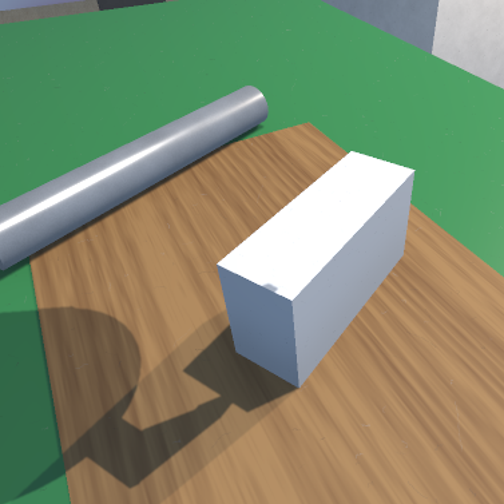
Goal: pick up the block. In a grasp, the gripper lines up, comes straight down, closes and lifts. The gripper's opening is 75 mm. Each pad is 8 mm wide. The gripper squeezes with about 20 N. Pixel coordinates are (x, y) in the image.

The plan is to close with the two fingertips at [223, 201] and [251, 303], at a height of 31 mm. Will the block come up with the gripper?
No.
